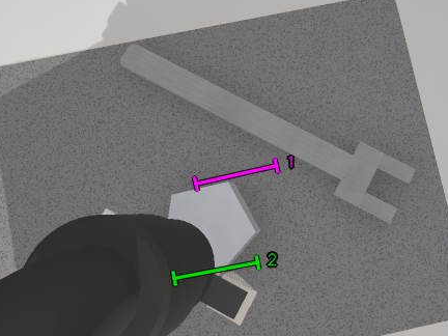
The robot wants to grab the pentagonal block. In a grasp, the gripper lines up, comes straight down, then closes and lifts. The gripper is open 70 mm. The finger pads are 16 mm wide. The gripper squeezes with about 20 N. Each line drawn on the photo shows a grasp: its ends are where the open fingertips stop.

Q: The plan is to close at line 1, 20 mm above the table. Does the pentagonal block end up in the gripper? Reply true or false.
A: false
